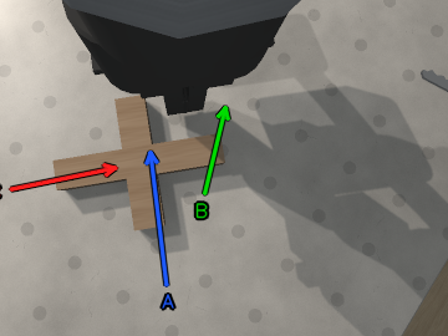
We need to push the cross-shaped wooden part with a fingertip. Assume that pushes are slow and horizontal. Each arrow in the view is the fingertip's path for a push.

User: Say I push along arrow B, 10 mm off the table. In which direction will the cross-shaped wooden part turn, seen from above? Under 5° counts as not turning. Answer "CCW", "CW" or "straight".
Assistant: CCW
